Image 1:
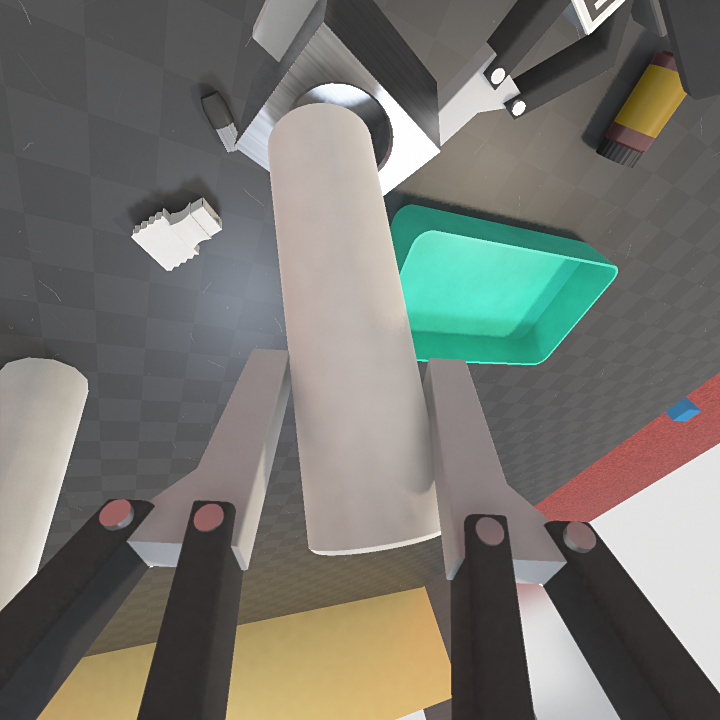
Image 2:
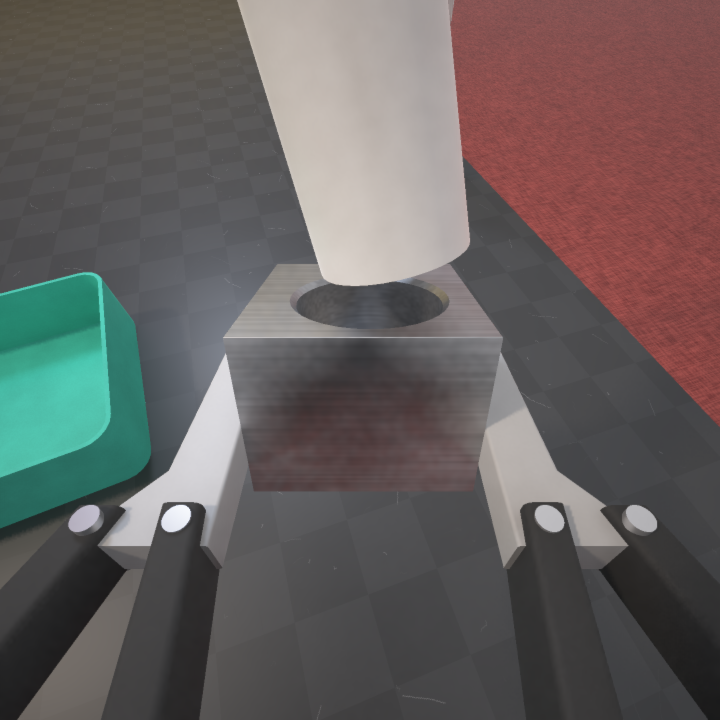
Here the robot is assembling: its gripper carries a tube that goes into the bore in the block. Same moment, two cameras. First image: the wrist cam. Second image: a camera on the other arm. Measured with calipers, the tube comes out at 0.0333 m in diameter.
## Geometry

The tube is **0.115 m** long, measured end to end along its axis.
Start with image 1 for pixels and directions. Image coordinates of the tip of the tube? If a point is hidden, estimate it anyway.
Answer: (320,152)

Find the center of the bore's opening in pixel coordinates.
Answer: (339,140)

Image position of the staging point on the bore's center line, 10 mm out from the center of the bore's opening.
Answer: (337,160)

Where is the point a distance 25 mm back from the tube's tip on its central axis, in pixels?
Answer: (330,217)

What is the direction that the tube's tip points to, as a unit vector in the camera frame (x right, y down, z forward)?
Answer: [-0.15, -0.94, 0.29]

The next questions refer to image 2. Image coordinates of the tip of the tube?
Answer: (393,254)

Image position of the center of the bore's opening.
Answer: (369,296)

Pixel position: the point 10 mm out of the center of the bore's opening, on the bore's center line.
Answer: (369,252)

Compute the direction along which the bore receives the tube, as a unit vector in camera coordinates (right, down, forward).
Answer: [0.00, 0.87, 0.49]

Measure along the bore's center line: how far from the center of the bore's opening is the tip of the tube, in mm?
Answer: 9 mm

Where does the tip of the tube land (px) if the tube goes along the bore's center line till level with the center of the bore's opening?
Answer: (391,293)

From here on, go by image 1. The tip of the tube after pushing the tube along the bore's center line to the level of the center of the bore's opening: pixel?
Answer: (323,133)

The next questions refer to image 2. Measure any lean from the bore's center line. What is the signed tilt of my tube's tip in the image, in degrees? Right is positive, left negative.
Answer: 13°

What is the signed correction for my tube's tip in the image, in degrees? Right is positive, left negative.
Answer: -13°

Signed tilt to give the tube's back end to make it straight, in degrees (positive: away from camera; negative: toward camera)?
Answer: +3°

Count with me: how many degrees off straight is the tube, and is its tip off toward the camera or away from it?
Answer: 3 degrees, away from the camera.

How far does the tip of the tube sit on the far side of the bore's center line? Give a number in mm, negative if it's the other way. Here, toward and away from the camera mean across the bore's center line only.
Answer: 2

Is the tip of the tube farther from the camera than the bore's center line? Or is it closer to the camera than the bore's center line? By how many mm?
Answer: 2 mm farther

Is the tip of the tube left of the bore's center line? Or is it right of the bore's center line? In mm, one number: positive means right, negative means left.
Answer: 5

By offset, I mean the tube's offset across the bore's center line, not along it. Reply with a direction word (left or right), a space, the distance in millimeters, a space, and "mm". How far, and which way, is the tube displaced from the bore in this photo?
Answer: right 5 mm
